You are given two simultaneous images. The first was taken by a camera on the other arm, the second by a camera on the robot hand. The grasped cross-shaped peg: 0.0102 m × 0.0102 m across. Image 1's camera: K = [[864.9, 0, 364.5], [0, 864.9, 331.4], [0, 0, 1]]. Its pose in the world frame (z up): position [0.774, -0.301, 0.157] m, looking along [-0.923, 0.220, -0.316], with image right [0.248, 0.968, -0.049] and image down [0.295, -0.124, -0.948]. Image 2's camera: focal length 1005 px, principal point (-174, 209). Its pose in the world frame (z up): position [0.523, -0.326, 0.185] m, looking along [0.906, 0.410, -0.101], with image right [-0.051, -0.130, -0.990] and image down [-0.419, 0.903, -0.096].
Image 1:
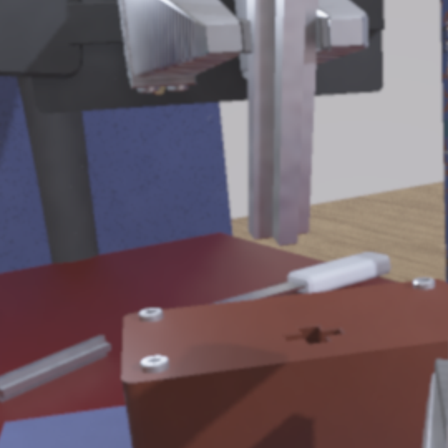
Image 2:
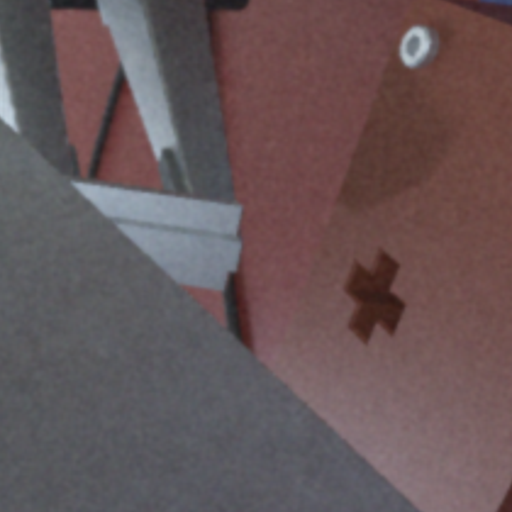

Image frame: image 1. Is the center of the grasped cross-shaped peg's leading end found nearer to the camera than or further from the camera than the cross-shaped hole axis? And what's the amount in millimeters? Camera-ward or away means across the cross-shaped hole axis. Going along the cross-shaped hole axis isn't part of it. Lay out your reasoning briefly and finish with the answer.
Image 1: leading end at (278, 233), cross-shaped hole at (313, 333)
Image 2: leading end at (233, 245), cross-shaped hole at (373, 296)
Let g be the gap along the axis, d the offset away from image 1's camera, and s the offset to the right in image 1
s ≈ -4.9 mm
In image 1 it looks 18.0 mm out along the axis: 0.95 g + 0.31 d + 0.01 s = 18.0
In image 2 it looks 14.6 mm out along the axis: 0.82 g - 0.46 d + 0.33 s = 14.6
Solving: g = 19.3 mm, d = -0.9 mm
Answer: Nearer, 0.9 mm
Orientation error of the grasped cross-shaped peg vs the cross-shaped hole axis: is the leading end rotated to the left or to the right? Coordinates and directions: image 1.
Left
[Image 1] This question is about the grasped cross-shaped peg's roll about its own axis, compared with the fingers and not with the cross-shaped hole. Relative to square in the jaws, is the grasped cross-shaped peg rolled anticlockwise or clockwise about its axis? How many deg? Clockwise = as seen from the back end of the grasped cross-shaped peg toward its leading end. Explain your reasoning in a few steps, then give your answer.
Across its leading end, its midline runs from (250, 237) to (305, 230)
Square in the fingers, that would run from (249, 235) to (307, 232)
So it's rolled about 9° anticlockwise
Answer: Anticlockwise, 9°
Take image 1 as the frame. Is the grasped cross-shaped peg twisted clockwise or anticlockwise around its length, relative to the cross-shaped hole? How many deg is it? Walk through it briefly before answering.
Across its leading end, its midline runs from (250, 237) to (305, 230)
Matched to the cross-shaped hole, that would run from (249, 235) to (307, 232)
So it's rolled about 10° anticlockwise
Answer: Anticlockwise, 10°
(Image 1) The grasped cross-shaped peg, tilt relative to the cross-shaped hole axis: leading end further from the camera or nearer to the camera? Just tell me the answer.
Further
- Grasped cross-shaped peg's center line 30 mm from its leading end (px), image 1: (281, 61)
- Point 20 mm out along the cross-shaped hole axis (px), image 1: (305, 226)
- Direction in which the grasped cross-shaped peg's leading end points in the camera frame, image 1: [-0.07, 0.84, 0.53]
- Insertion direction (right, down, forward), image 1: [0.05, 0.95, 0.32]
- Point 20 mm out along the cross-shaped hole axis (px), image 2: (214, 281)
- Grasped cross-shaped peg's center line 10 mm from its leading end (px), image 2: (145, 232)
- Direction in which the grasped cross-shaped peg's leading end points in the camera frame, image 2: [0.98, 0.15, -0.16]
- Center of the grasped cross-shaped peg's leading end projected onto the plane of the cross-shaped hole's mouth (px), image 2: (388, 260)
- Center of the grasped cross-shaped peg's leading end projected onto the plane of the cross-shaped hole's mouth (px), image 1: (287, 336)
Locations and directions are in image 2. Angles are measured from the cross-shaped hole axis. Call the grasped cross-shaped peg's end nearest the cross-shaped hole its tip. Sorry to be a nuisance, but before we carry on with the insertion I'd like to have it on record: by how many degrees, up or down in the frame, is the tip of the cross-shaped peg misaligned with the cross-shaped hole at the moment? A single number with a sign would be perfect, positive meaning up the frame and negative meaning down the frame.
-3°
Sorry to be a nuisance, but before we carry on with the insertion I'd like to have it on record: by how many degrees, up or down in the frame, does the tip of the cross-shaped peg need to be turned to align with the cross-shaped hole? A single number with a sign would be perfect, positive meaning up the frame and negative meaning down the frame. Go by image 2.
+3°
